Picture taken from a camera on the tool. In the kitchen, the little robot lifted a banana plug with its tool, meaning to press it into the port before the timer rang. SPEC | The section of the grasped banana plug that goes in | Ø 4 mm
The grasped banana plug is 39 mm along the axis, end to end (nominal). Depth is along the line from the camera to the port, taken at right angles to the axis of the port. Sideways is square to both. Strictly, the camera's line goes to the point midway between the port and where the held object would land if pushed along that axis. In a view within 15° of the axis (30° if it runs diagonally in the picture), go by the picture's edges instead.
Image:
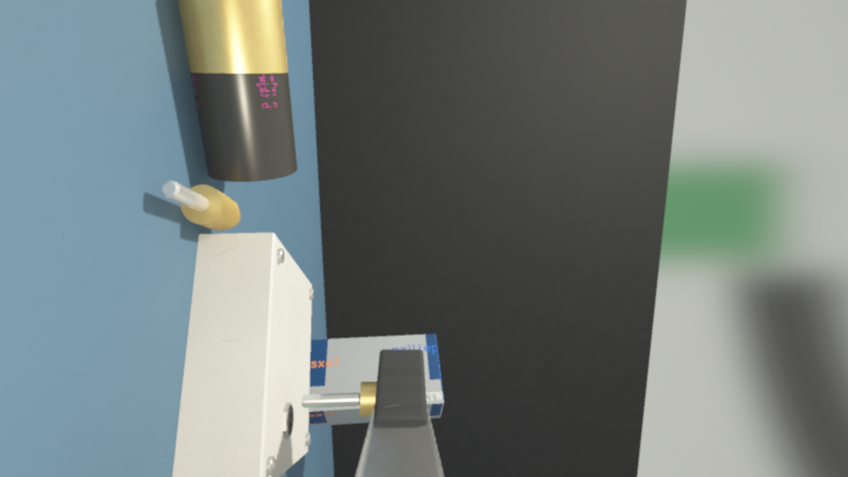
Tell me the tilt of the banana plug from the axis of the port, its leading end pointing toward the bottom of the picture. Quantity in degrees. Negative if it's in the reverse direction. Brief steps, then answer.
Leading end at (302, 401)
20 mm back along its center line: (366, 398)
If it were straight, that would be at (366, 397)
The difference has a component of 1.6 px toward the bottom of the picture
At about 3.34 px/mm, that's 1.6 / 3.34 = 0.5 mm
Its rear end leans asin(0.5 / 20) = 1° that way, so its leading end points toward the top of the picture
Final answer: -1
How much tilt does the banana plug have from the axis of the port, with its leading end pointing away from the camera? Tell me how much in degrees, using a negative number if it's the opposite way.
-2
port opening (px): (290, 420)
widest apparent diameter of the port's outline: 15 px
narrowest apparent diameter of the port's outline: 3 px
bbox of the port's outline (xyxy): [289, 412, 292, 427]
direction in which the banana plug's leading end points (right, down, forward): [-0.99, -0.01, -0.12]
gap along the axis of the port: 3.4 mm
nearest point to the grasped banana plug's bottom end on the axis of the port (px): (301, 419)
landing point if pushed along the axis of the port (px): (291, 401)
